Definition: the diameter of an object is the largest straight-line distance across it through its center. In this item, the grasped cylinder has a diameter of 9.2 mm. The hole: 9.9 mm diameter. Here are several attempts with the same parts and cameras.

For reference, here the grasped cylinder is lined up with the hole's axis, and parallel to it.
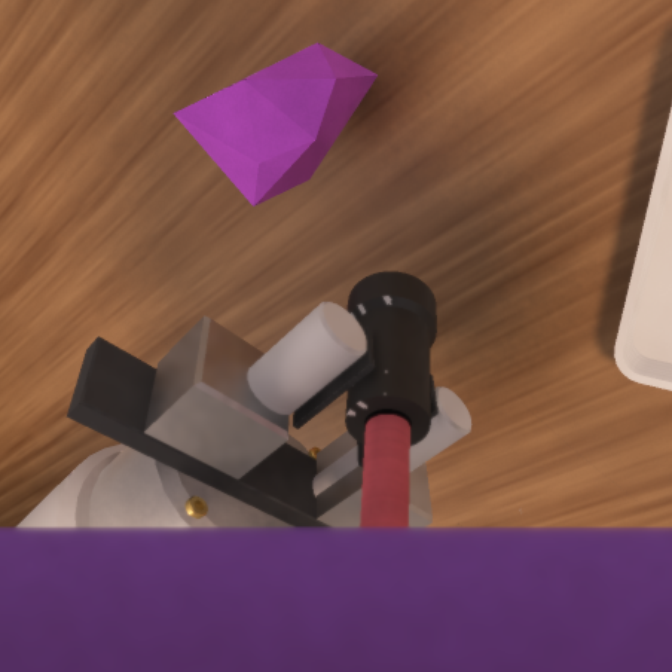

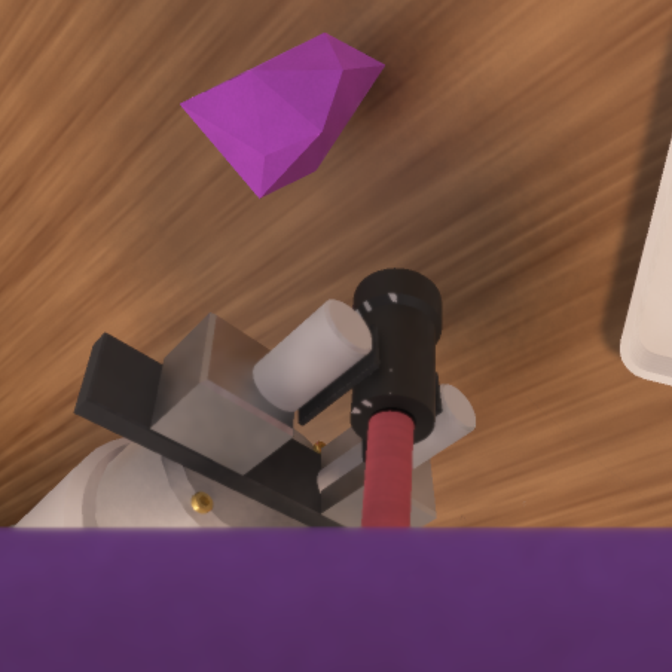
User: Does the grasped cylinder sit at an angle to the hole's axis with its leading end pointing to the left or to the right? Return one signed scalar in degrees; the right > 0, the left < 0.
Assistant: 1
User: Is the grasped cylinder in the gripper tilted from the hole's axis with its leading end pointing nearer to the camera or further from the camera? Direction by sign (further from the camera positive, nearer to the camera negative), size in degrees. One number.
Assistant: -1
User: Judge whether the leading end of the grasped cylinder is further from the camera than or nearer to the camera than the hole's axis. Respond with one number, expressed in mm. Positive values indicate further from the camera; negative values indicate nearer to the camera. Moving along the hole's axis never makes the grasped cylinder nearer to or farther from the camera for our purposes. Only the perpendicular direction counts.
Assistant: -2
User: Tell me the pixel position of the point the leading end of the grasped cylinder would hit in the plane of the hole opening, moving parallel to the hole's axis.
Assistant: (391, 417)

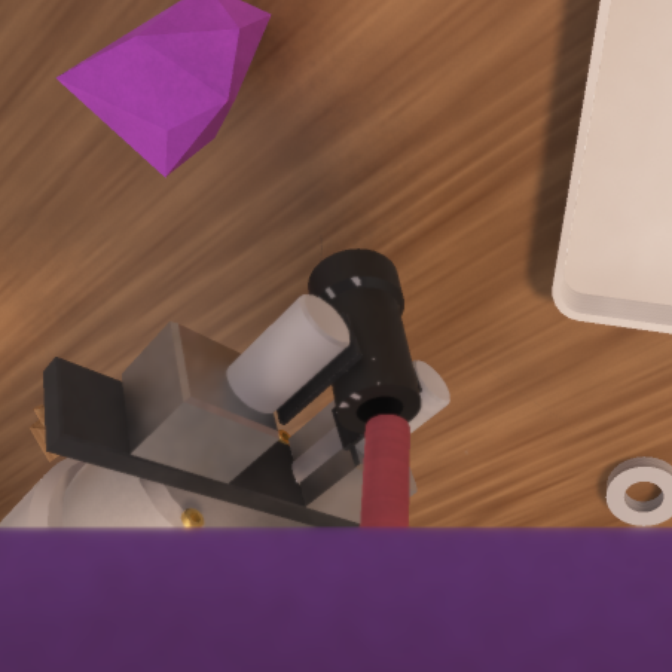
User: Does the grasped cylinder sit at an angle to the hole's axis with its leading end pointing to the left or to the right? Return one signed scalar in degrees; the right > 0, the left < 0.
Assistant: 11
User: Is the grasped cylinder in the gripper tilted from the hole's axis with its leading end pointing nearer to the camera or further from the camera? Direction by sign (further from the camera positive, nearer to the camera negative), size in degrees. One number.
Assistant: 8
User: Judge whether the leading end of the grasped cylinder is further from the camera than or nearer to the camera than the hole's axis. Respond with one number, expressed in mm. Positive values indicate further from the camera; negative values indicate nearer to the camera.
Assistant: 1
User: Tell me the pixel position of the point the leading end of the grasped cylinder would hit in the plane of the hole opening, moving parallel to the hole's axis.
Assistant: (384, 412)

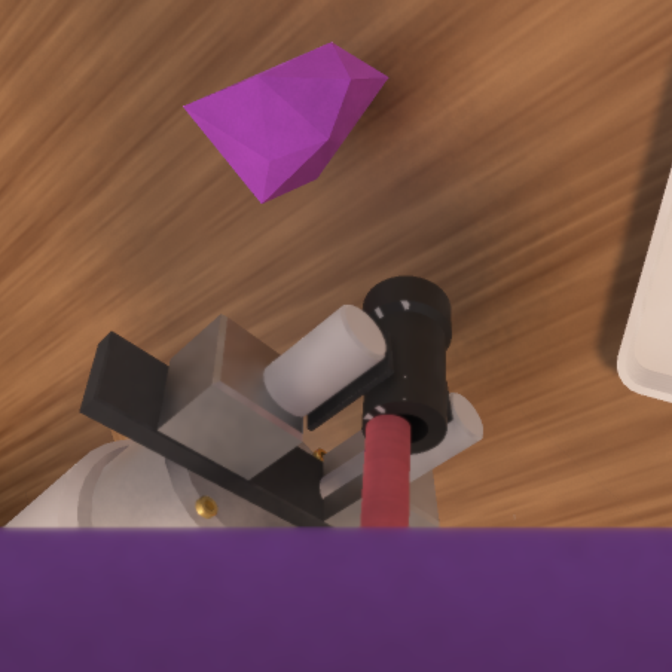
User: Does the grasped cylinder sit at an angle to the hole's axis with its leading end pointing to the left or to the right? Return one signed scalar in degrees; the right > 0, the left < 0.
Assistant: 0
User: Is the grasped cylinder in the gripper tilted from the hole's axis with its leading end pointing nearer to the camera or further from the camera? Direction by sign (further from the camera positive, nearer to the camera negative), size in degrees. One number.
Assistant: 0
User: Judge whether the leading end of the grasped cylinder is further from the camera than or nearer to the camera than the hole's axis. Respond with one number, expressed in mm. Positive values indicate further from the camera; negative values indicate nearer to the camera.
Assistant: 0
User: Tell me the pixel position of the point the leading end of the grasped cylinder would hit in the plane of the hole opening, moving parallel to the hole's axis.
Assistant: (388, 428)

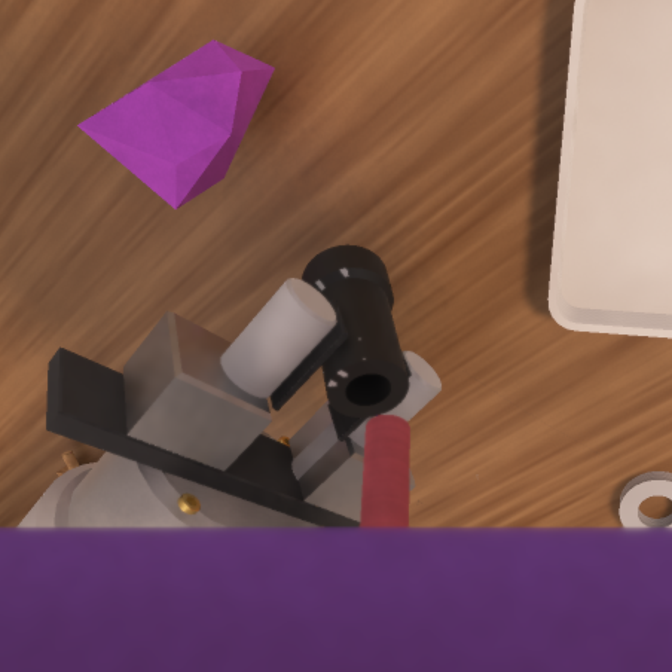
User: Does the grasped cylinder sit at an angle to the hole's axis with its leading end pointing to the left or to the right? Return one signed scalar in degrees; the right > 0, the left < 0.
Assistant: 12
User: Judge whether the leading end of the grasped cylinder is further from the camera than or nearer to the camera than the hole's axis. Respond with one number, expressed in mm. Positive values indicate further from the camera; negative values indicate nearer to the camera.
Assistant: 1
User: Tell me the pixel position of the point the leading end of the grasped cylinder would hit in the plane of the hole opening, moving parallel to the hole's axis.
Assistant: (379, 391)

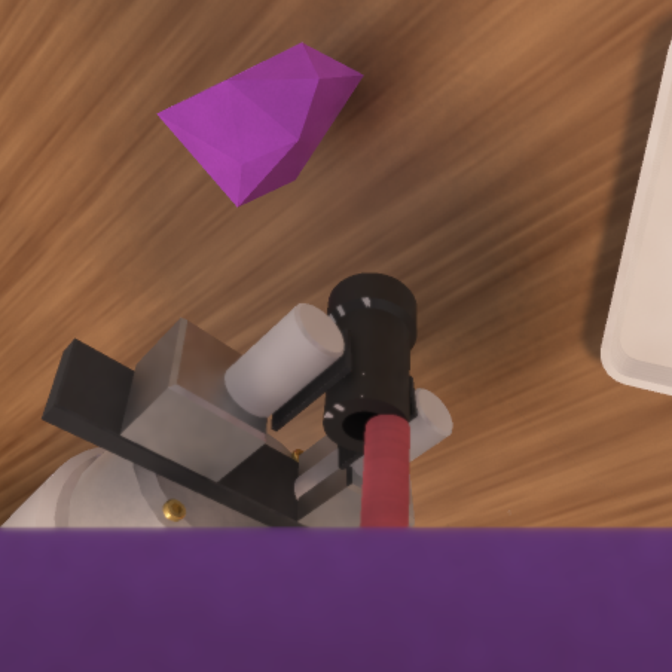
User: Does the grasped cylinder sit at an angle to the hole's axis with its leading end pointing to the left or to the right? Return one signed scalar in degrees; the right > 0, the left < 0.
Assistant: 0
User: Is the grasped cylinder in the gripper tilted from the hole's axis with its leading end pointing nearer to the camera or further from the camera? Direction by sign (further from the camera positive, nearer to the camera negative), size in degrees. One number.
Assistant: 0
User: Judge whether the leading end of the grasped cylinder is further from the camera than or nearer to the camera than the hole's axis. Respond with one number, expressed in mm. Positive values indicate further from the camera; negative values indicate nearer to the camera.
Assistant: 0
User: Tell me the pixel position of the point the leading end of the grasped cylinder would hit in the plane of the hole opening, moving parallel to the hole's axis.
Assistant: (387, 428)

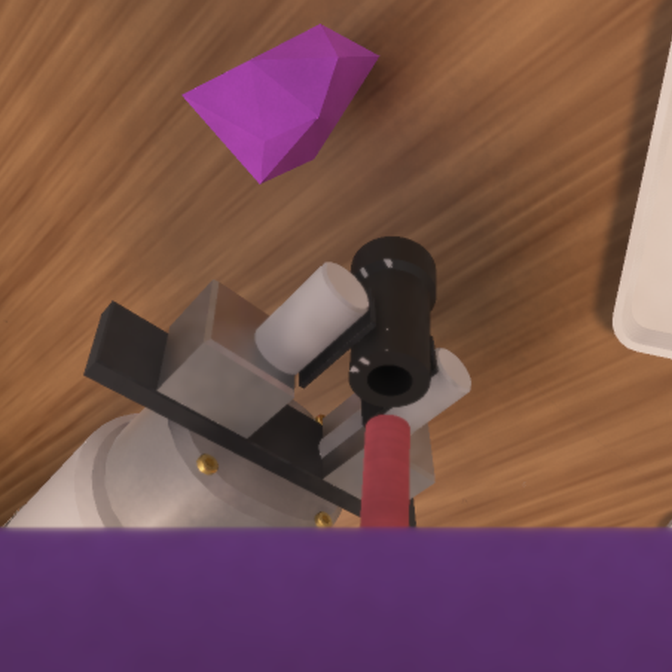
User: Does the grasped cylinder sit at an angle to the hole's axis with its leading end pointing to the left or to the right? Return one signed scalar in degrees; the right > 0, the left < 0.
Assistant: 0
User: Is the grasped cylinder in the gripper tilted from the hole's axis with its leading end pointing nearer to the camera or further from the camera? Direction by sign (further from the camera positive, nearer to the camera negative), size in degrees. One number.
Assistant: 0
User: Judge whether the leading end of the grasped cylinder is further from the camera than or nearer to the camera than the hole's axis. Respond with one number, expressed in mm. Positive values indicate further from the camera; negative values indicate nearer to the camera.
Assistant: 0
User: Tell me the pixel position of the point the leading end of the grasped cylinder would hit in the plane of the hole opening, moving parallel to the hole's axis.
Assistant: (389, 381)
